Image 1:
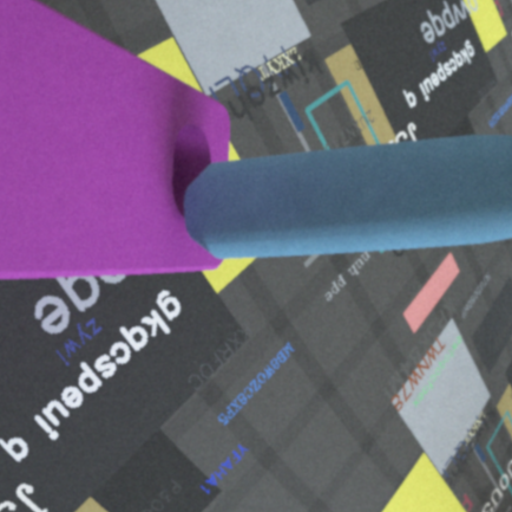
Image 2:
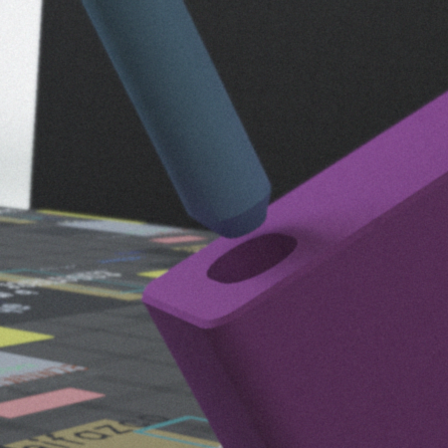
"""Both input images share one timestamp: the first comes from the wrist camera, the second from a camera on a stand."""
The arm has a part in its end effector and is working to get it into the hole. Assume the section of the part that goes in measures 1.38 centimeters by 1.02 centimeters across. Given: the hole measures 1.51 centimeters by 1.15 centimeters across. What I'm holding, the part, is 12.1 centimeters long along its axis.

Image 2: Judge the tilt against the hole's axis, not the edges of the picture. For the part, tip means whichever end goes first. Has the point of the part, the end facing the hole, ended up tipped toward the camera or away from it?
Away from it

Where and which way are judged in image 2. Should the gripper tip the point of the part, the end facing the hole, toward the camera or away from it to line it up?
Toward the camera

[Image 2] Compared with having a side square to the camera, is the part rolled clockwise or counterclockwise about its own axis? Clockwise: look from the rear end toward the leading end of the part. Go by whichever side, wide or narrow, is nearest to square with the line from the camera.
counterclockwise

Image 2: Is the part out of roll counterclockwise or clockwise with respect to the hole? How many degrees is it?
0°

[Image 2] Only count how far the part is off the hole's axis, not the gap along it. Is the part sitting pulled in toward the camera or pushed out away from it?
Pushed out away from the camera, 7 mm.

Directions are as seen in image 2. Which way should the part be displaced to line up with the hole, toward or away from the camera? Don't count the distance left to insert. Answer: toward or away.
toward

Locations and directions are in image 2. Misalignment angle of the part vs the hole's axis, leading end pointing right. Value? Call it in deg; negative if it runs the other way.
-1
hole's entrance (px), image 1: (192, 172)
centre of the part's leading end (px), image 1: (195, 212)
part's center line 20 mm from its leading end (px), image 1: (325, 201)
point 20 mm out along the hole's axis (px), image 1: (315, 167)
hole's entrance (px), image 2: (251, 257)
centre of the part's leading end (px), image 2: (241, 224)
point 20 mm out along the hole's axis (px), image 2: (182, 124)
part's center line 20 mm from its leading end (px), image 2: (177, 94)
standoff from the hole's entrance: 2 mm
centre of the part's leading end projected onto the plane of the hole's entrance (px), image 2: (249, 240)
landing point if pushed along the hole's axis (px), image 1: (181, 212)

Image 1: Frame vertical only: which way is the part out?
Toward the bottom

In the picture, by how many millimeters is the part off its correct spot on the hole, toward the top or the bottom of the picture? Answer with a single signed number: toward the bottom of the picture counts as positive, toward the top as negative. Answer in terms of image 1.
+6 mm

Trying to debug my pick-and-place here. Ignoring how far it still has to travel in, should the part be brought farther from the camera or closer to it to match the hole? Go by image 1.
Farther

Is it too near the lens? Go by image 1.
Yes
